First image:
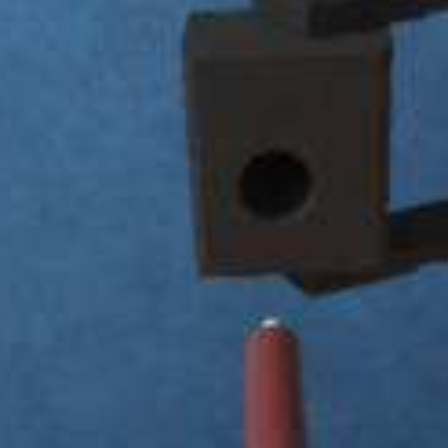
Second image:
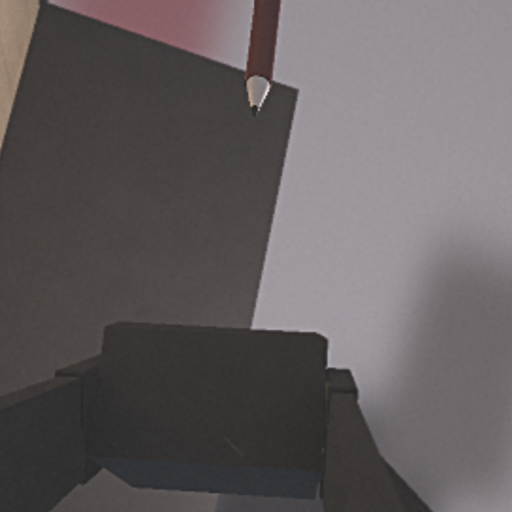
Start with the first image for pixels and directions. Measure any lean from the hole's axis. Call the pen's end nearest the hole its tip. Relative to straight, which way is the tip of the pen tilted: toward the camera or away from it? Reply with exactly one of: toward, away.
away

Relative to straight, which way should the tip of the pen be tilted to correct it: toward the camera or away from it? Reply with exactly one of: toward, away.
toward

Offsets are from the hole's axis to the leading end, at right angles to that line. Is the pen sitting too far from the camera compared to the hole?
No

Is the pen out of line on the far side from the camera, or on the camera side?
On the camera side, 4.9 mm.

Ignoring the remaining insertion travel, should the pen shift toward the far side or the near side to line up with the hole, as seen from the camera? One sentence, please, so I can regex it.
It should shift toward the far side.
